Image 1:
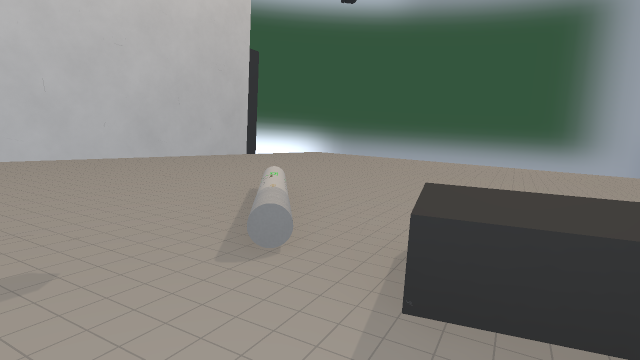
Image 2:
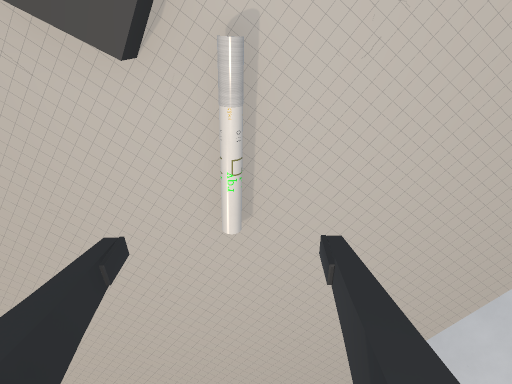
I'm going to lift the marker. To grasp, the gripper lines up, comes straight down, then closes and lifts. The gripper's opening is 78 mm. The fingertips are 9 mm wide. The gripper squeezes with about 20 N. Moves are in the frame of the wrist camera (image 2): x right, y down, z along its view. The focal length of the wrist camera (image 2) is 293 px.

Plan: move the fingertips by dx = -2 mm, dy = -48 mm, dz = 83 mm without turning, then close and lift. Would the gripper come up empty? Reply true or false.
true

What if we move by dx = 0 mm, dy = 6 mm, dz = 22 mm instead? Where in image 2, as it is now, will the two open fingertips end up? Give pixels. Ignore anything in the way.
[147, 249] and [309, 248]

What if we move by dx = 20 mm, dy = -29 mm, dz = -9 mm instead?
[169, 171] and [378, 168]

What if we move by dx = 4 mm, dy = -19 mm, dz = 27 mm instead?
[159, 196] and [316, 194]

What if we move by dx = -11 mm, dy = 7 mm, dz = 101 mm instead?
[171, 229] and [275, 228]

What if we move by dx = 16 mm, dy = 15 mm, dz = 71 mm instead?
[199, 249] and [320, 248]

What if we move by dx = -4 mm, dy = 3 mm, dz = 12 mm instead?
[130, 246] and [304, 244]

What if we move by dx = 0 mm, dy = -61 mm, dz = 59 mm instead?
[169, 127] and [298, 124]
